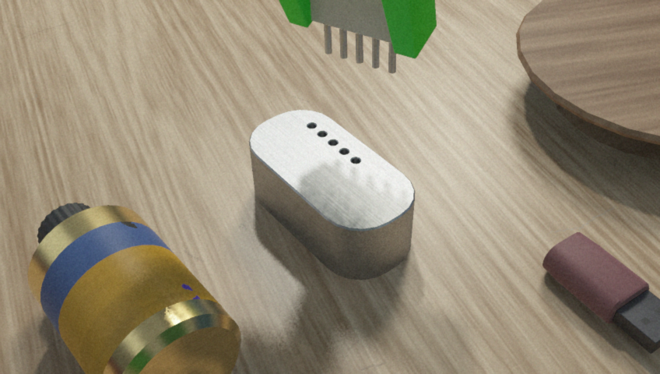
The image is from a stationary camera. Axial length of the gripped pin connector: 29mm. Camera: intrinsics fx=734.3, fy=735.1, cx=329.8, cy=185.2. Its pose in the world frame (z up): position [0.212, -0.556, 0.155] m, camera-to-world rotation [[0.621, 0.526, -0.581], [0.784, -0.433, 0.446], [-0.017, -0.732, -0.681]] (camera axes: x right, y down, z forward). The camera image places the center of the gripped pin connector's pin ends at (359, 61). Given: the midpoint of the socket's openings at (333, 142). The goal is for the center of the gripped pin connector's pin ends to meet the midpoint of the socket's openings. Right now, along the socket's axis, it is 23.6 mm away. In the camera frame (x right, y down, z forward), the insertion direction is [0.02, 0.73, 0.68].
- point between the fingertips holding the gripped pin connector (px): (360, 23)
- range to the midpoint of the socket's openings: 21.2 cm
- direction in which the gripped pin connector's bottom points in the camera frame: [0.04, 0.77, 0.64]
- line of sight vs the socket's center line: 50°
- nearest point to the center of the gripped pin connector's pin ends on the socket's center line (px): (331, 73)
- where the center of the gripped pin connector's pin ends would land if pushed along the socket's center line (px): (358, 130)
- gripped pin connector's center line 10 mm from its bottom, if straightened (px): (360, 29)
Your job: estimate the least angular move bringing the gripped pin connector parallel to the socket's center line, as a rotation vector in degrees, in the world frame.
[1, 3, 0]
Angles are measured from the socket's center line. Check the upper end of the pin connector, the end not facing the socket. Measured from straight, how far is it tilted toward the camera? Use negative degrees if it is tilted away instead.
-3°
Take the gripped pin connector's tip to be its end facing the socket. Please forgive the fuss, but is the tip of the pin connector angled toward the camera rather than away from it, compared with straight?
Yes
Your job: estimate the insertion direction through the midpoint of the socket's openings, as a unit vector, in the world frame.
[0.00, 0.00, -1.00]
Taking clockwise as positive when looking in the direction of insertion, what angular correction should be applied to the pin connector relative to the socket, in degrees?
18°
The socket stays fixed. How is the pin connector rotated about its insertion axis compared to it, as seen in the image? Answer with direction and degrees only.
counterclockwise 18 degrees
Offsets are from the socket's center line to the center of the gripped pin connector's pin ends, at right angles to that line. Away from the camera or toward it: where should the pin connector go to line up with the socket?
Toward it
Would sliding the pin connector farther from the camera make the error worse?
Yes
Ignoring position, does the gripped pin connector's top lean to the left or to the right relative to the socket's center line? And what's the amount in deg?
1° left
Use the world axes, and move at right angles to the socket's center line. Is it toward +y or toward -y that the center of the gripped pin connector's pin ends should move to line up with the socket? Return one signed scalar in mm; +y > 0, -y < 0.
-9
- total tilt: 3°
